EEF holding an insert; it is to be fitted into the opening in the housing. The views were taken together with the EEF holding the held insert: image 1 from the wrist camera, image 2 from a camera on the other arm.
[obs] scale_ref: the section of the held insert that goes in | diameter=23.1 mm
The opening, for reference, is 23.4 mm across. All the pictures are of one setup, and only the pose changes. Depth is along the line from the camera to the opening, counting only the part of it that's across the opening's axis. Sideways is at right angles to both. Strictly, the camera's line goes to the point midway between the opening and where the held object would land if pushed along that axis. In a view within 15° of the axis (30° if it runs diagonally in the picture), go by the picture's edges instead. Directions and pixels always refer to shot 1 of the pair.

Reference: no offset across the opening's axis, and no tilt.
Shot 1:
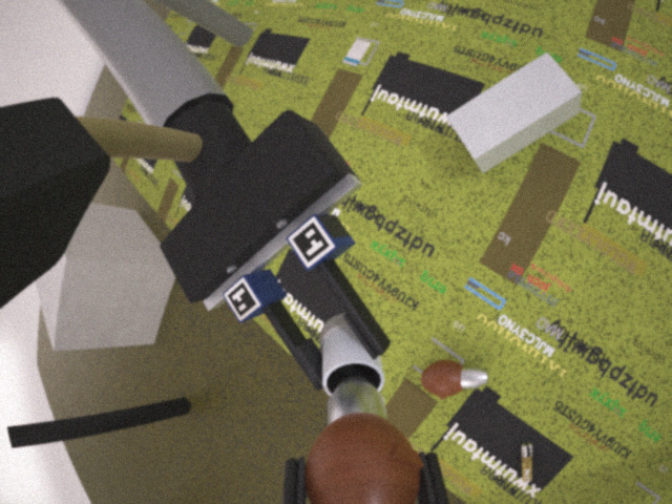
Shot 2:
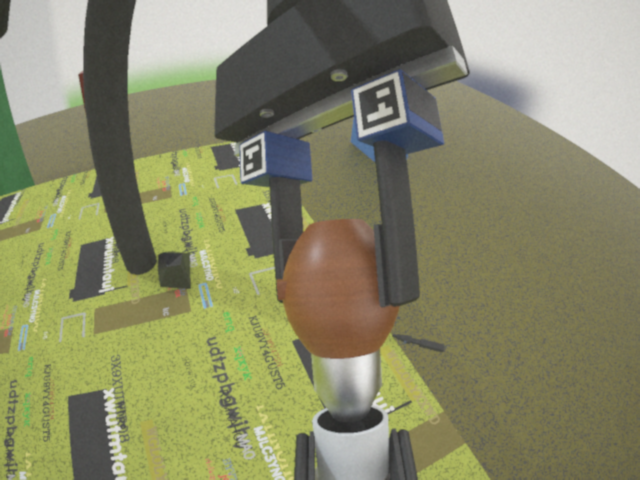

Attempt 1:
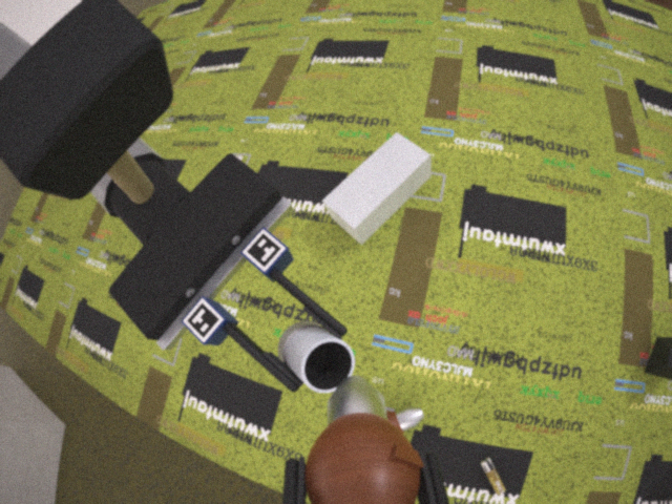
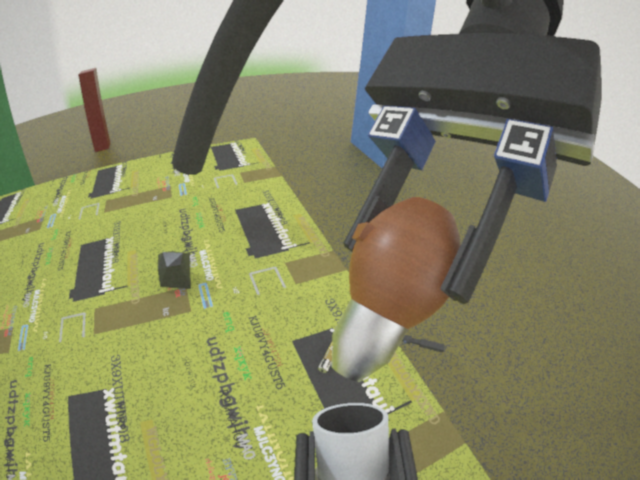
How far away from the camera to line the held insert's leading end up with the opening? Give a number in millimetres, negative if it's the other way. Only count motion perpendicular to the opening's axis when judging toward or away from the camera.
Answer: -6.6
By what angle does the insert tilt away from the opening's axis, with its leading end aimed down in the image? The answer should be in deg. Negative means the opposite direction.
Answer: -33

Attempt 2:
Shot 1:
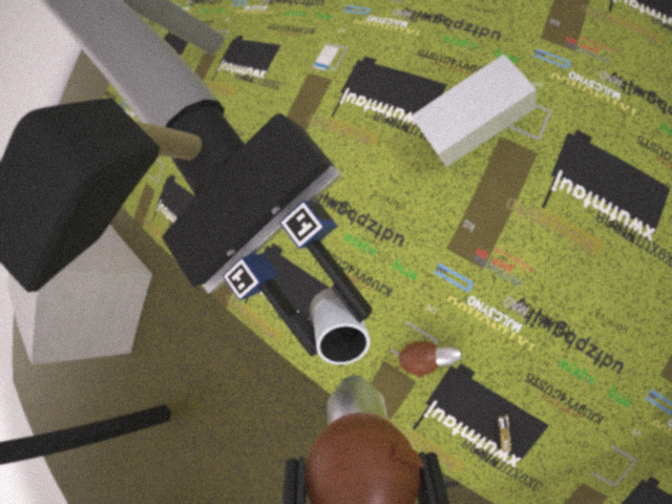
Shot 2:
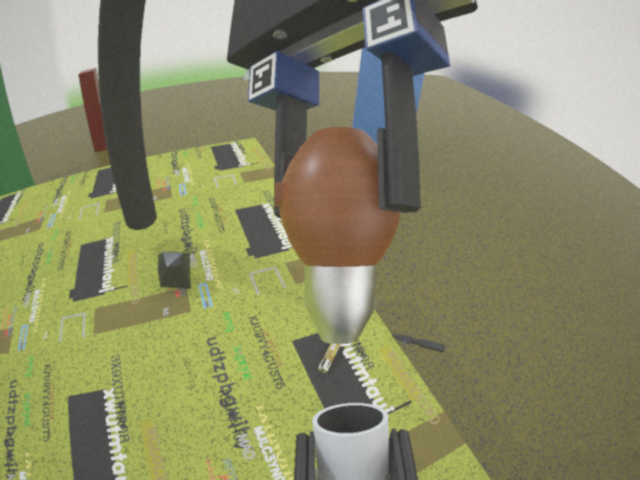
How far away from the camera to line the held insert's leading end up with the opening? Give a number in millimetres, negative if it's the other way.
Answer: 2.2
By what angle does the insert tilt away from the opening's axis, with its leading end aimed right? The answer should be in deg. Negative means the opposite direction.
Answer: 5
